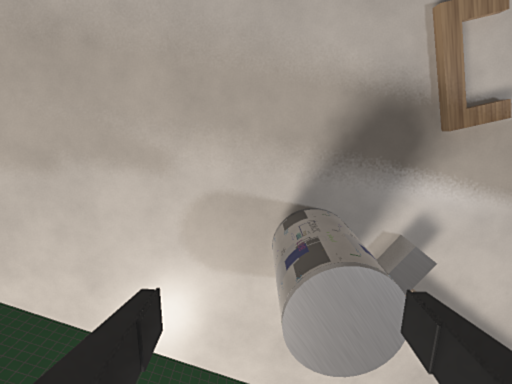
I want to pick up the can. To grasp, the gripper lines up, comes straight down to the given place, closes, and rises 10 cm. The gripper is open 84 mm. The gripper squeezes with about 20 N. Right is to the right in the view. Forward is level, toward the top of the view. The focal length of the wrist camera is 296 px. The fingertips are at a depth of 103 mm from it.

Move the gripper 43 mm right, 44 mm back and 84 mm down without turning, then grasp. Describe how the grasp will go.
It's held firmly, and lifts cleanly.
